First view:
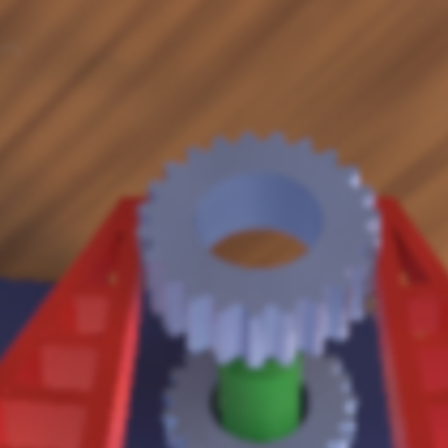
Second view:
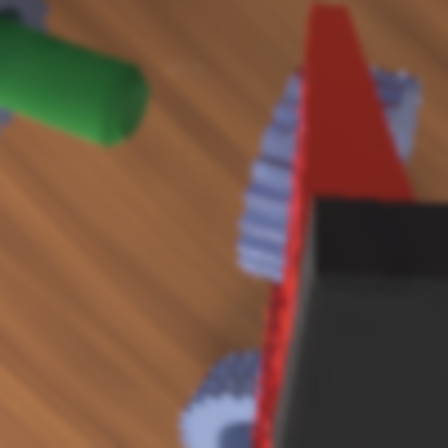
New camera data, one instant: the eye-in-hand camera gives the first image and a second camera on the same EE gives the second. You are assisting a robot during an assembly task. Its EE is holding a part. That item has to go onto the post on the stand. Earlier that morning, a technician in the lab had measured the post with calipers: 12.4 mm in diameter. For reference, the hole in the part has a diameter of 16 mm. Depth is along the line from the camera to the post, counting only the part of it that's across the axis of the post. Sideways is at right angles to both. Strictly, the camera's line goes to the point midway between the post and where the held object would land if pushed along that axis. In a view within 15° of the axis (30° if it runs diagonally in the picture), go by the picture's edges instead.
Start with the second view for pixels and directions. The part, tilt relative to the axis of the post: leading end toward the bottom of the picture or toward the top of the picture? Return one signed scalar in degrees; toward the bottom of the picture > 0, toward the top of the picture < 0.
0
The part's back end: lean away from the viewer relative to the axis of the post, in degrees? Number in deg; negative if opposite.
0
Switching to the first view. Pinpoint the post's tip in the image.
(259,340)
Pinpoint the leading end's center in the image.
(258,273)
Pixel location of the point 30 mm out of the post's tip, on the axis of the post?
(258,230)
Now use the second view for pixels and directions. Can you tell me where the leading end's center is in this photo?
(283,162)
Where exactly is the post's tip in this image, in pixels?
(135,110)
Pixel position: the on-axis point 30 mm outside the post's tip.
(354,176)
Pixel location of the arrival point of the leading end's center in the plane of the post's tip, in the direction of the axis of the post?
(132,114)
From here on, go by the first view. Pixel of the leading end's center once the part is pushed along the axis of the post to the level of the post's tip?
(259,346)
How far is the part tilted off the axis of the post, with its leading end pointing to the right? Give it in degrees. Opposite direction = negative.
0
